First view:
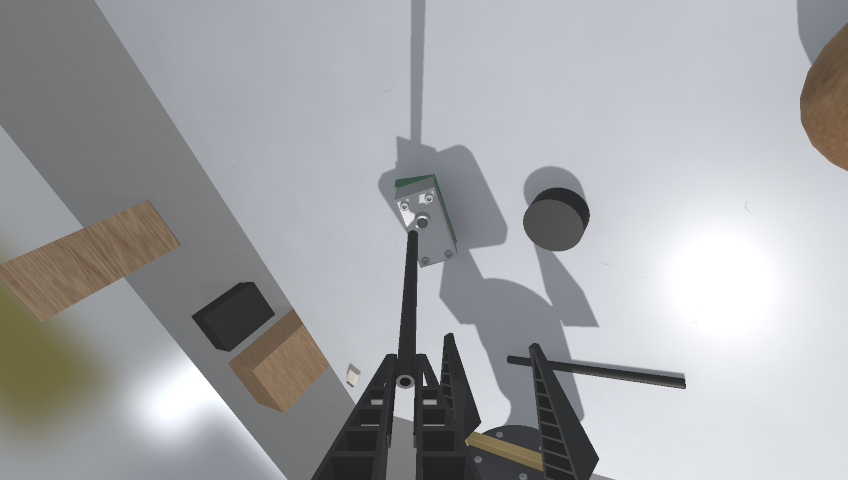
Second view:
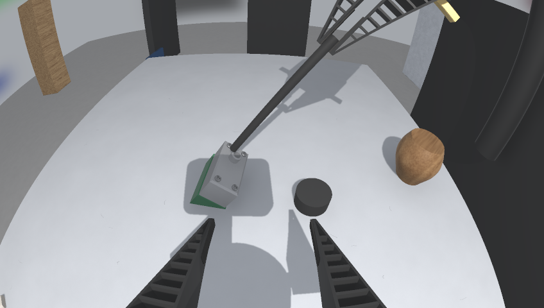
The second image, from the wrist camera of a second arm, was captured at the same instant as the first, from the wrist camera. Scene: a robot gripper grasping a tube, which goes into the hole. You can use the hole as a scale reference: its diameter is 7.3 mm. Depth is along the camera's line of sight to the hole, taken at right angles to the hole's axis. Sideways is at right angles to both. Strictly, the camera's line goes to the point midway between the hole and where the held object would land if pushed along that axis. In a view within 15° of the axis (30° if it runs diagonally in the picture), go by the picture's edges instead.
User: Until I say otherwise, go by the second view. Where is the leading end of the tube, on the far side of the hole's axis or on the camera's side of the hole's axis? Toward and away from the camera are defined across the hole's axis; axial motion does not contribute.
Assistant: Camera's side
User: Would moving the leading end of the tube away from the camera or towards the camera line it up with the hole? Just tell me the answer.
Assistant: Away
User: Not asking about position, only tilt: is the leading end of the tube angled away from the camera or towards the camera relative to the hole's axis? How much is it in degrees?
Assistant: Towards, 1 degree
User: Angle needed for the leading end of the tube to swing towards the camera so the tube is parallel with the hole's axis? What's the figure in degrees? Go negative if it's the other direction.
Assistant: -1
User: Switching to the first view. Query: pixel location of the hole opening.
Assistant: [422, 223]
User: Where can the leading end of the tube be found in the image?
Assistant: [413, 234]
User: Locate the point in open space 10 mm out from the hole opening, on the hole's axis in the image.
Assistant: [422, 229]
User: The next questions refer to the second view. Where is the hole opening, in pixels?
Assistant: [237, 154]
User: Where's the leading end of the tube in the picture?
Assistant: [233, 149]
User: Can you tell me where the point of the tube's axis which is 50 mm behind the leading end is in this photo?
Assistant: [265, 112]
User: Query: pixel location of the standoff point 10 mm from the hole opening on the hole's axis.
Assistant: [242, 148]
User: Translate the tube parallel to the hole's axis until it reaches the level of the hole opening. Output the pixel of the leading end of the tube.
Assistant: [229, 153]
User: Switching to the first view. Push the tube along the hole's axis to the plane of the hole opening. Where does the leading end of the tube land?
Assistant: [413, 230]
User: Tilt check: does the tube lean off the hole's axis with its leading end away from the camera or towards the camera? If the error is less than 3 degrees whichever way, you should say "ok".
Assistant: ok
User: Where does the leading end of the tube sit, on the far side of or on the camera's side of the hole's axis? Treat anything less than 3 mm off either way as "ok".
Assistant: Far side
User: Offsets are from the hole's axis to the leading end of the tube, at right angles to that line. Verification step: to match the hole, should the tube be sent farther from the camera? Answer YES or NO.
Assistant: NO
